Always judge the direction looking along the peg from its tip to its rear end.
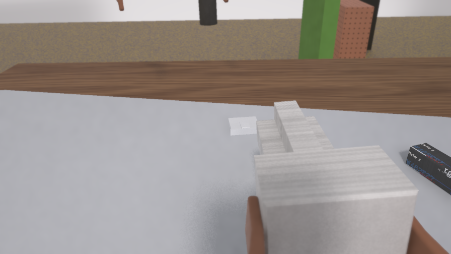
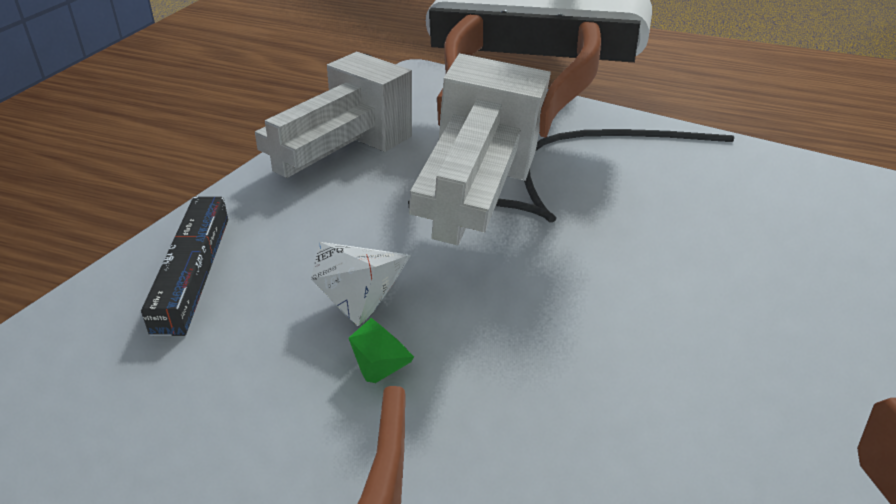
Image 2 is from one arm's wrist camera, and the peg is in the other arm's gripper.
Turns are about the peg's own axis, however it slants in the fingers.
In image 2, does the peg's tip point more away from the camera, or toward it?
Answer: toward

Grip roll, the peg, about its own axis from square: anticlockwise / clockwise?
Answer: clockwise
